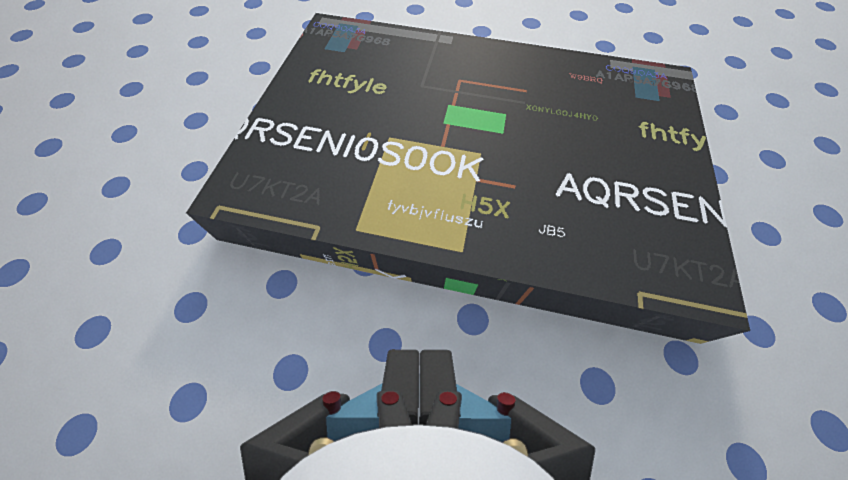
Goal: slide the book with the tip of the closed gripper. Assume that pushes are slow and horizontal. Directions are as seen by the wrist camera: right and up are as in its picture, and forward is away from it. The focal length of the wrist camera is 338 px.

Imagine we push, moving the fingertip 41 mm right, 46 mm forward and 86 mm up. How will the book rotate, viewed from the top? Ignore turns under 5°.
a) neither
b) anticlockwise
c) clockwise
b

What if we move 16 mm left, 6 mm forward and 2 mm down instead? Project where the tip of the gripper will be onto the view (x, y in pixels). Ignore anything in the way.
(373, 378)

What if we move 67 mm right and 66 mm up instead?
(616, 183)

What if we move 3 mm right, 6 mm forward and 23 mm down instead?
(428, 436)

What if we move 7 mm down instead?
(419, 398)
